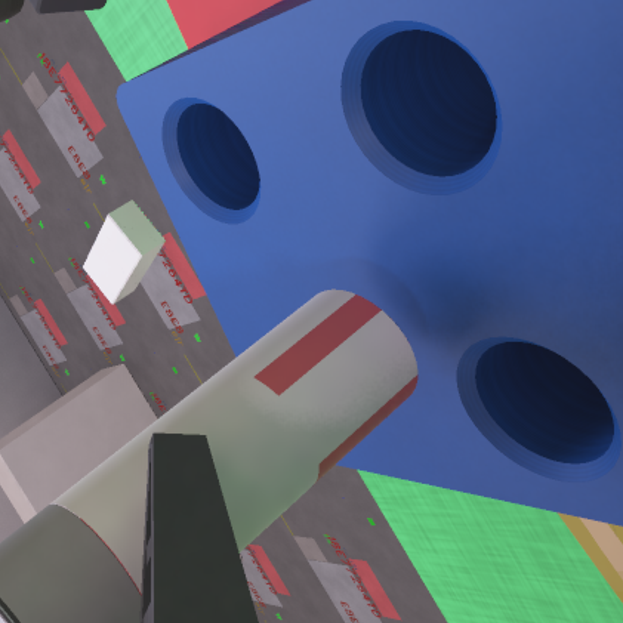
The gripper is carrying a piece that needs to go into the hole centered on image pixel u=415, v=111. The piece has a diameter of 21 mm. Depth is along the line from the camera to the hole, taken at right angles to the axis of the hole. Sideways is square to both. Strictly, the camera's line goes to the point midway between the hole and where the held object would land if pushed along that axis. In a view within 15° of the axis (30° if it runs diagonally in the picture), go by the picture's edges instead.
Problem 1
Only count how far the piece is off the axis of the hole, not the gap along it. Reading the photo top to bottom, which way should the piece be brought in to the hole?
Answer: Toward the top

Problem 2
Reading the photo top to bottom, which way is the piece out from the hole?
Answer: Toward the bottom

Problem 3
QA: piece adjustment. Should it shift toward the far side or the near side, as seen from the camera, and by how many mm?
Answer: Near side, 27.6 mm
